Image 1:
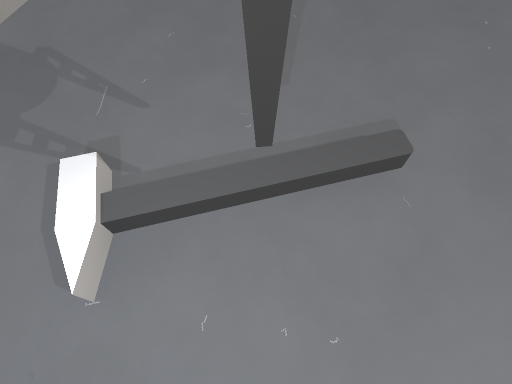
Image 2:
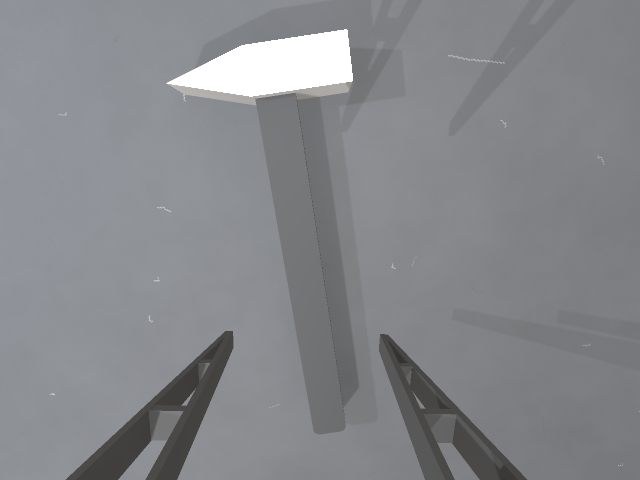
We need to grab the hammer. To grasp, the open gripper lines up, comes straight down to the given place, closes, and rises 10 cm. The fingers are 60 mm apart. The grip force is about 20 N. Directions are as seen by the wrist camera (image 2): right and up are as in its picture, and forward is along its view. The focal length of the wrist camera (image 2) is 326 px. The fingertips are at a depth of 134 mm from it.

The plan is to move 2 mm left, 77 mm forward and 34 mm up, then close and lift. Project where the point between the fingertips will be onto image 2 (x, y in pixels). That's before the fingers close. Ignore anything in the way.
[307, 250]

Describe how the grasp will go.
It swings in the fingers, since they grip too far from its center of mass.

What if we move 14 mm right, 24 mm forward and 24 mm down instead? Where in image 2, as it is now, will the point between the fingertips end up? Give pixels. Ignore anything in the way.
[337, 374]

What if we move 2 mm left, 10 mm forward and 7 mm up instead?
[302, 318]
